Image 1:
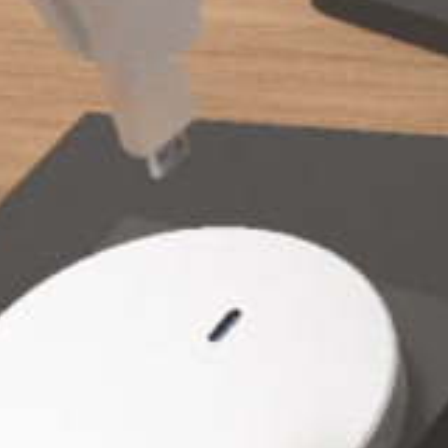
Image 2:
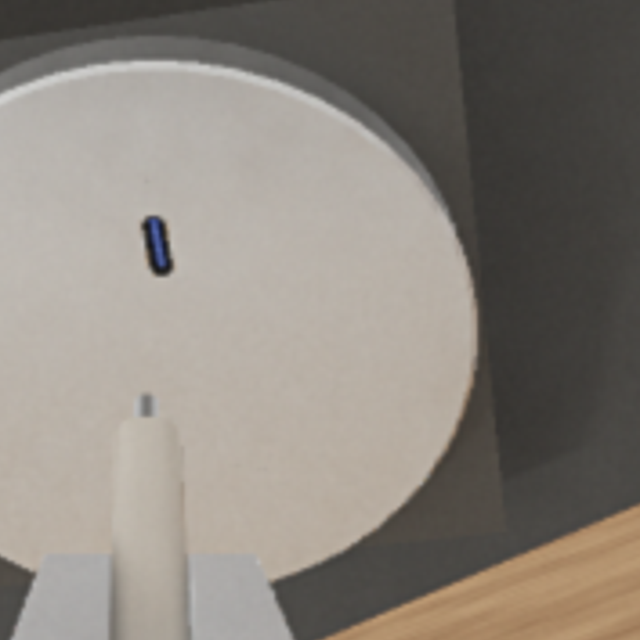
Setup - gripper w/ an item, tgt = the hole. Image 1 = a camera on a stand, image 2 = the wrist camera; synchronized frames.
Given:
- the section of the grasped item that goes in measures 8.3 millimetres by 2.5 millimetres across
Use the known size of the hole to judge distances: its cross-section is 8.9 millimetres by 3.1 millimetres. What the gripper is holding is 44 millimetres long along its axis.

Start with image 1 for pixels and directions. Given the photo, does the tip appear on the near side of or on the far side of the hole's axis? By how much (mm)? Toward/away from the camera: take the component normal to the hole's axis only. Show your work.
Image 1: tip at (171, 163), hole at (225, 325)
Image 2: tip at (146, 425), hole at (157, 246)
Let g be the gap along the axis, d the offset away from image 1's camera, and s the offset to the right in image 1
s ≈ -0.2 mm
In image 1 it looks 27.6 mm out along the axis: 0.77 g + 0.64 d = 27.6
In image 2 it looks 18.0 mm out along the axis: 0.5 g - 0.45 d - 0.74 s = 18.0
Solving: g = 35.8 mm, d = 0.1 mm
Answer: Far side, 0.1 mm
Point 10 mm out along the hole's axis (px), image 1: (210, 281)
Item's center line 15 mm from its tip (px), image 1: (148, 93)
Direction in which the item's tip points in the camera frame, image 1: [0.27, 0.84, 0.47]
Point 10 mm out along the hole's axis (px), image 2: (155, 289)
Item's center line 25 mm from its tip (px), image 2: (149, 614)
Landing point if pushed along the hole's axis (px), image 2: (155, 246)
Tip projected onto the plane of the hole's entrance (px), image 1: (223, 325)
